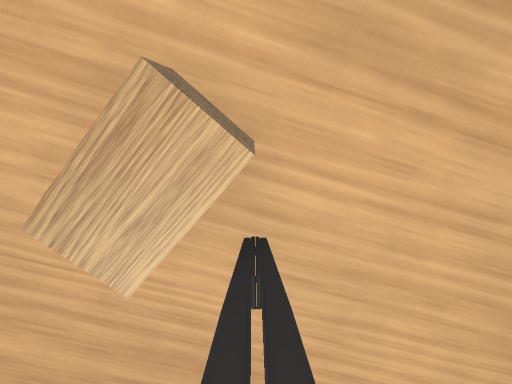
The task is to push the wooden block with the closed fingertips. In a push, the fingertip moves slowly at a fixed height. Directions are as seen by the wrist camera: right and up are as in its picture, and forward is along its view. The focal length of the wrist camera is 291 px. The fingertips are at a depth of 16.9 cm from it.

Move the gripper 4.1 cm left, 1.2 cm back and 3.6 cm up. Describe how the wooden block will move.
It slides along with almost no turn.

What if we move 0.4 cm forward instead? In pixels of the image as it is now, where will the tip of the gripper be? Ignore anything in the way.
(255, 248)

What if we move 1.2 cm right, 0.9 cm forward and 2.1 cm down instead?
(274, 281)
